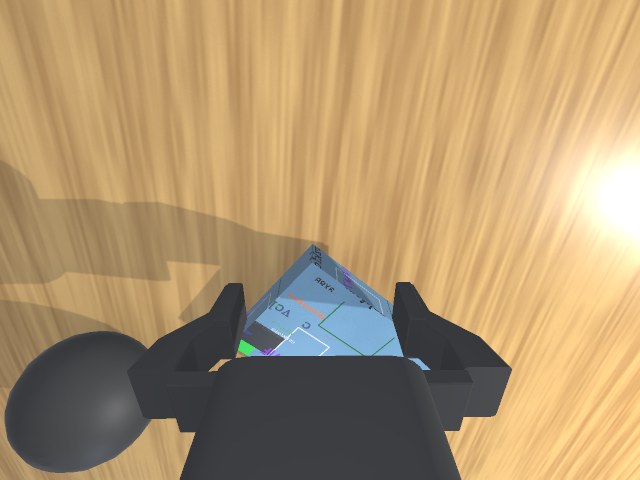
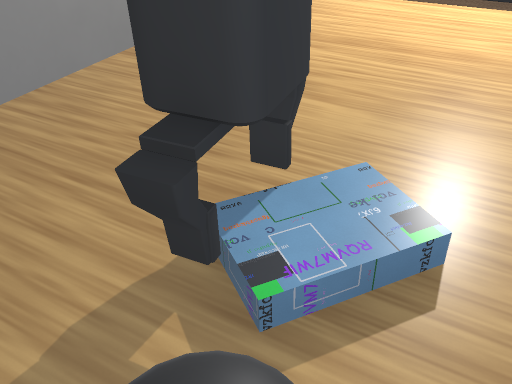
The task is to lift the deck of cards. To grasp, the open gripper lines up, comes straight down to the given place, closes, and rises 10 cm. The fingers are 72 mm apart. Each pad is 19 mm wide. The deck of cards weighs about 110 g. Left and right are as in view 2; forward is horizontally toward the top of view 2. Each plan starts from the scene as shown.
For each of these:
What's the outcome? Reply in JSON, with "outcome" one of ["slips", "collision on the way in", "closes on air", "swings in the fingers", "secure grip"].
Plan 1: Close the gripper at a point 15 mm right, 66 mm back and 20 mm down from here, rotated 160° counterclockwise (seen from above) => {"outcome": "collision on the way in"}
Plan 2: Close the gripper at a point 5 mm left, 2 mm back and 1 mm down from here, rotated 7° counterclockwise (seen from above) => {"outcome": "closes on air"}
